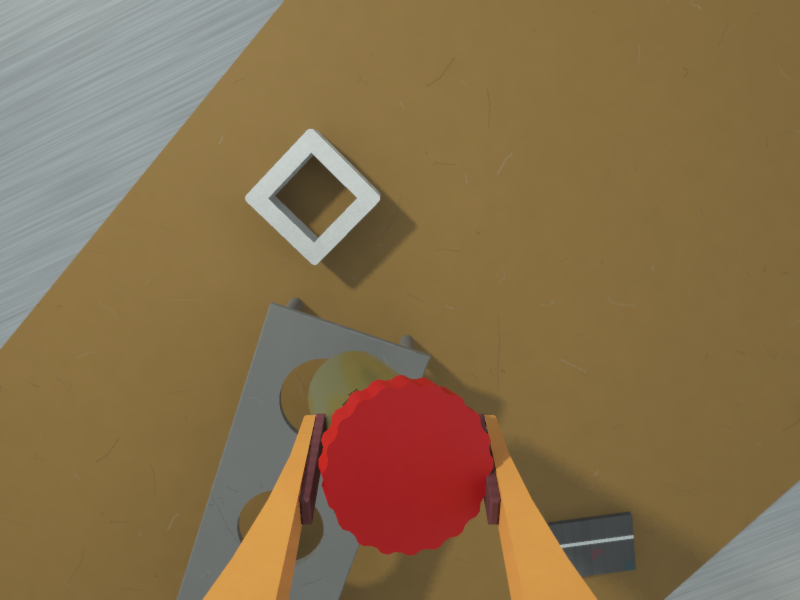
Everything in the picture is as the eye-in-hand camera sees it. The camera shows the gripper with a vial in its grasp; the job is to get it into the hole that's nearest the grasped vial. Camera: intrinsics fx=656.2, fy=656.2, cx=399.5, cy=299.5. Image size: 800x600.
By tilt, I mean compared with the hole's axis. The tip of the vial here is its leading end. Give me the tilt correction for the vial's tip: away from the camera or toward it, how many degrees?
Toward the camera, 12°
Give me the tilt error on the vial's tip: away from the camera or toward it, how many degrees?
Away from the camera, 12°
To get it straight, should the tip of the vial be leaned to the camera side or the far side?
Lean it 12° to the camera side.
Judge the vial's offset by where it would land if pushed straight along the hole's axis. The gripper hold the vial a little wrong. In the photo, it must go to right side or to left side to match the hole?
Left side
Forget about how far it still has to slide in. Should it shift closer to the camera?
No
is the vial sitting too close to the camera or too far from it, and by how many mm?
too close to the camera, 13.8 mm
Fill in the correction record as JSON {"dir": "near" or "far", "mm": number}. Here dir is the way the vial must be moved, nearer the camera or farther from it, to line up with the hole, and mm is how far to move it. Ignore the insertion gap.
{"dir": "far", "mm": 13.8}
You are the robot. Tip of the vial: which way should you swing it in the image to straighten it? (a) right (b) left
a
